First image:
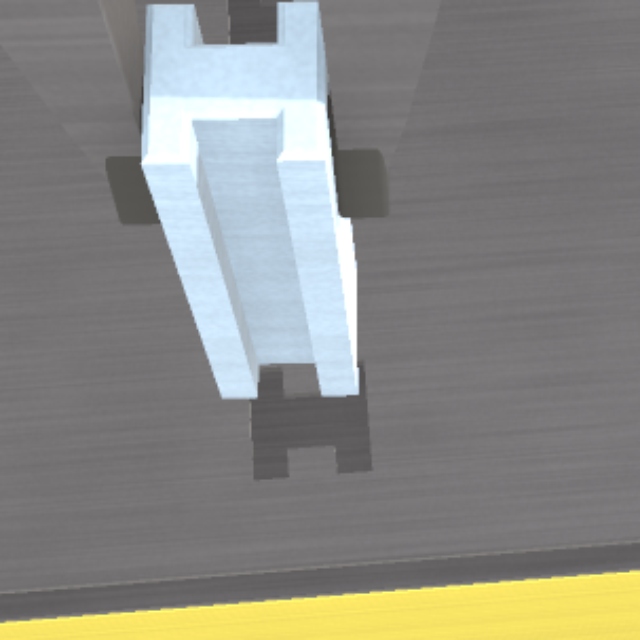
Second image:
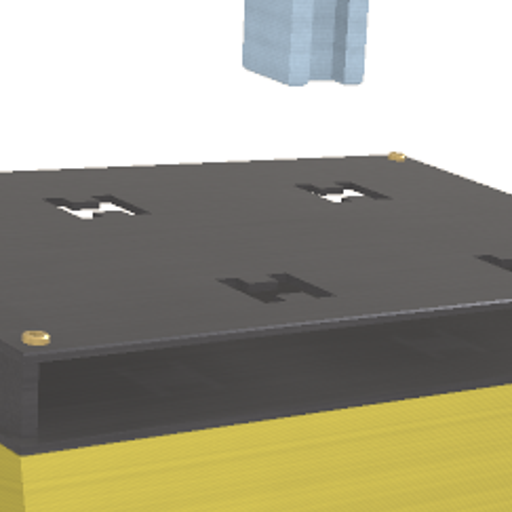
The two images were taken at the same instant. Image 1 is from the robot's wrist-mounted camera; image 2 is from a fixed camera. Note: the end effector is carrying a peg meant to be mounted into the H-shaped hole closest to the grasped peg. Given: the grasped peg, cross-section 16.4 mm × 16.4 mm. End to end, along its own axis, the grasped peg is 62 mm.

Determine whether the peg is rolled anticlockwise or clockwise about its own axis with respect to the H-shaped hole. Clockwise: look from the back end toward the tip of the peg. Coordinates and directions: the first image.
Clockwise
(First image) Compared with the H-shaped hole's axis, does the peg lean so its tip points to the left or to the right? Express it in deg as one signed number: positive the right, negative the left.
1
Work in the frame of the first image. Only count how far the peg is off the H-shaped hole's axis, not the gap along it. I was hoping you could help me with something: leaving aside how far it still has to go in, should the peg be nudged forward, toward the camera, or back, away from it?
back
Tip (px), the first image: (290, 336)
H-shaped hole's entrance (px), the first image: (309, 419)
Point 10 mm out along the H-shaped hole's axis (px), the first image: (305, 395)
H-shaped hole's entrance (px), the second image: (276, 287)
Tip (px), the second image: (302, 77)
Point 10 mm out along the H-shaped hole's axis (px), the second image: (279, 237)
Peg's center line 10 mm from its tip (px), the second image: (305, 23)
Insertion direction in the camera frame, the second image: [-0.13, 0.91, 0.39]
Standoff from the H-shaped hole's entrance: 4.17 cm
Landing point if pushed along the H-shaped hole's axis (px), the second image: (287, 293)
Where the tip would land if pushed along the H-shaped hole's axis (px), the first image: (309, 445)
